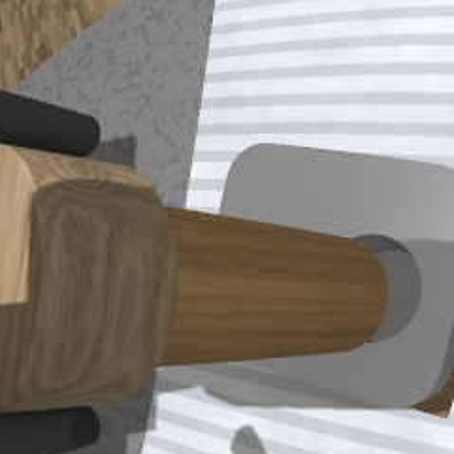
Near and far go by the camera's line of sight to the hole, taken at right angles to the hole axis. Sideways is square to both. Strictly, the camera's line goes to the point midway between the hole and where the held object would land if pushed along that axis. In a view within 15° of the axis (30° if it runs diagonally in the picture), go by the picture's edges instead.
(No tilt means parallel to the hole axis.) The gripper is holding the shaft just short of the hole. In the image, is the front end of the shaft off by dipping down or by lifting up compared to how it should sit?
up
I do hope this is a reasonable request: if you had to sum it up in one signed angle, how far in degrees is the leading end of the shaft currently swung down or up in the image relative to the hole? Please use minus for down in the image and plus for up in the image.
+9°
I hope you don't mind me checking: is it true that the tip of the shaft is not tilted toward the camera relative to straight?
No
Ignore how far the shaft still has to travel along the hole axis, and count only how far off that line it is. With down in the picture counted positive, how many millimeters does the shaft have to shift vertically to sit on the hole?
-4.7 mm
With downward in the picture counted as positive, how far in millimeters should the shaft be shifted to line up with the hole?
-4.7 mm
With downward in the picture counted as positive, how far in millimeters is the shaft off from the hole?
+4.7 mm
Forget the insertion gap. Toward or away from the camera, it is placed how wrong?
Too far away from the camera
